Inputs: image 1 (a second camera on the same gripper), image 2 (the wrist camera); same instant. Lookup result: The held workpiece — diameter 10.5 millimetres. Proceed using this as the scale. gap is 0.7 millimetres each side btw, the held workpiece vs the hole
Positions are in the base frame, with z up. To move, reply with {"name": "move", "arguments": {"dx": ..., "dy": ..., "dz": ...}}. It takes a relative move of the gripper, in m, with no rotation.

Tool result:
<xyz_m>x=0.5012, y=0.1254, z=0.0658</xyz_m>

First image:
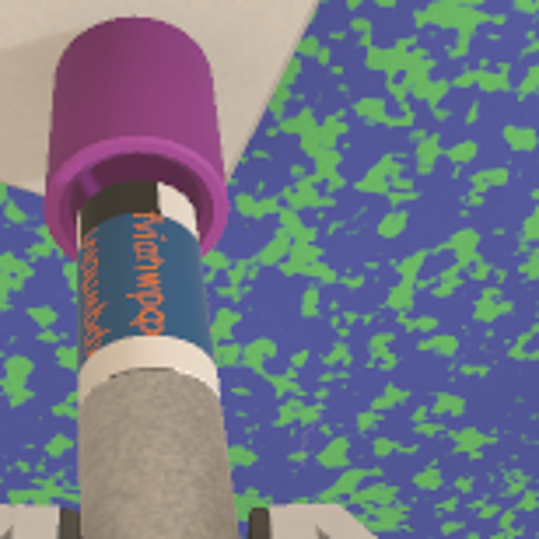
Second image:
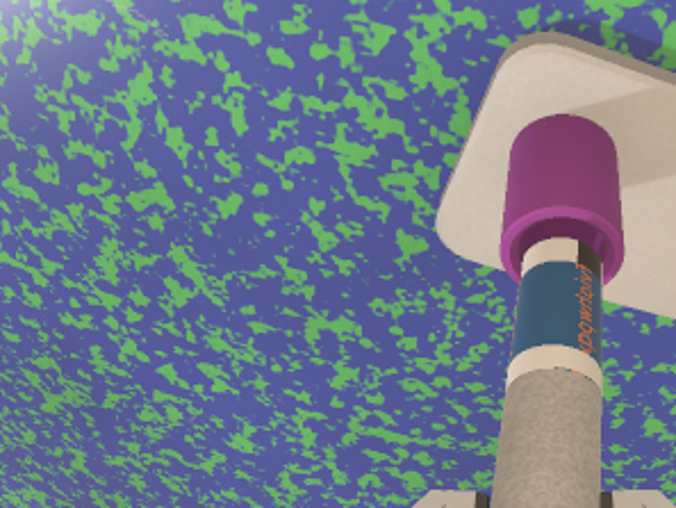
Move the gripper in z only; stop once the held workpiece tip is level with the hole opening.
{"name": "move", "arguments": {"dx": 0.0000, "dy": 0.0000, "dz": -0.0018}}
